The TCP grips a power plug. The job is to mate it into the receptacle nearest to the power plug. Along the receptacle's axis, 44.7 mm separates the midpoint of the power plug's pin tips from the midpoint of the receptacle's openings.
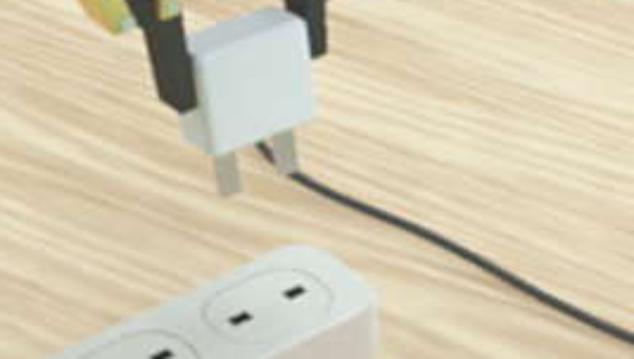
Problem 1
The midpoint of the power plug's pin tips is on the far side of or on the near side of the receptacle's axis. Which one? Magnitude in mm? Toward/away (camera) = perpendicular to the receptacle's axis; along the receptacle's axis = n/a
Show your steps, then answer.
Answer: Tip at (259, 183), receptacle at (267, 305)
Gap along the axis ≈ 44.7 mm
Pushed straight in, it lands at (273, 296)
Its miss has a component of 7.8 px to the far side
Scale that way ≈ 1.79 px/mm
Offset = 7.8 / 1.79 = 4.4 mm
Answer: 4.4 mm to the far side
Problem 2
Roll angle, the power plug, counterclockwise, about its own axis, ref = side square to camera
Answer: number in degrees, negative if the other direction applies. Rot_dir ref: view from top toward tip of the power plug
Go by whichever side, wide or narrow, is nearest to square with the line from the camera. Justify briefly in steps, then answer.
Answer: Across its tip, its midline runs from (222, 198) to (295, 168)
Square to the camera, that would run from (214, 188) to (303, 177)
So it's rolled about 30° counterclockwise
Answer: +30
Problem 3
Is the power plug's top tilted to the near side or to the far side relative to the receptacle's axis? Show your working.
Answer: If it were straight, the power plug would be seen about 57° from end-on
It's seen about 63° from end-on
Its top leans 63 - 57 = 6° to the far side, so its tip points to the near side
Answer: Far side
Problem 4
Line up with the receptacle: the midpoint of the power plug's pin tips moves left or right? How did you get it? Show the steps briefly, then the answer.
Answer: Tip at (259, 183), receptacle at (267, 305)
Gap along the axis ≈ 44.7 mm
Pushed straight in, it lands at (273, 296)
Its miss has a component of 6.6 px right
Scale that way ≈ 3.04 px/mm
Offset = 6.6 / 3.04 = 2.2 mm
Answer: Left
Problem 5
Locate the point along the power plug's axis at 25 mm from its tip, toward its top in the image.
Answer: (248, 111)
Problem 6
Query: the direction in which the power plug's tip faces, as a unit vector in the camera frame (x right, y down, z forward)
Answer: [0.03, 0.78, 0.62]
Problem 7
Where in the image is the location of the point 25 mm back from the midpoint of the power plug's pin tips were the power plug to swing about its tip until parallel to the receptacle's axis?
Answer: (250, 114)
